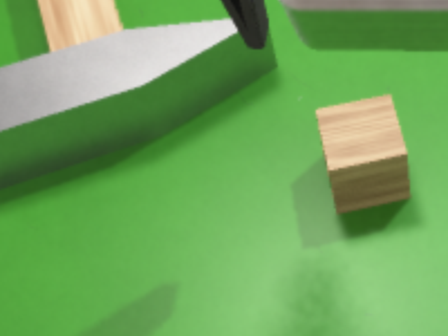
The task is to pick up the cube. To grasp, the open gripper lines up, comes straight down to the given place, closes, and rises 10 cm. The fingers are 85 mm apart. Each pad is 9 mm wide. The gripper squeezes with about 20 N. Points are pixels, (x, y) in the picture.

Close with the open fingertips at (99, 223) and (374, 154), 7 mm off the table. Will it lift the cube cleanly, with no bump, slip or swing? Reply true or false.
false
